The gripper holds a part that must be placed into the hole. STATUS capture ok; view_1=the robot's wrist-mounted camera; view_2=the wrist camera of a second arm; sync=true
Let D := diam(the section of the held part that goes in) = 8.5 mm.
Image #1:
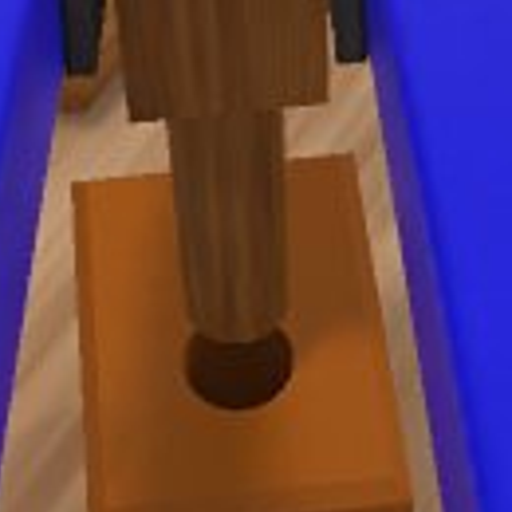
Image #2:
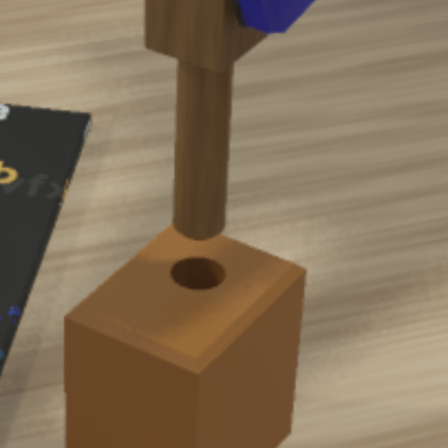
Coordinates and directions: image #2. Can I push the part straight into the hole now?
Yes. It's lined up and straight, so slide it straight in.
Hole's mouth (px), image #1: (238, 359)
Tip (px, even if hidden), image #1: (237, 302)
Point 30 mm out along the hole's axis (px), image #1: (220, 140)
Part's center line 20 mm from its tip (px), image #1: (227, 151)
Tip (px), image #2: (198, 228)
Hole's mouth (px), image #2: (198, 273)
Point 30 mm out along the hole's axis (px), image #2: (205, 113)
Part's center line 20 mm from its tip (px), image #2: (203, 119)
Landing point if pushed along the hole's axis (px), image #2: (196, 272)
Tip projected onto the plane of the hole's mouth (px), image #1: (241, 359)
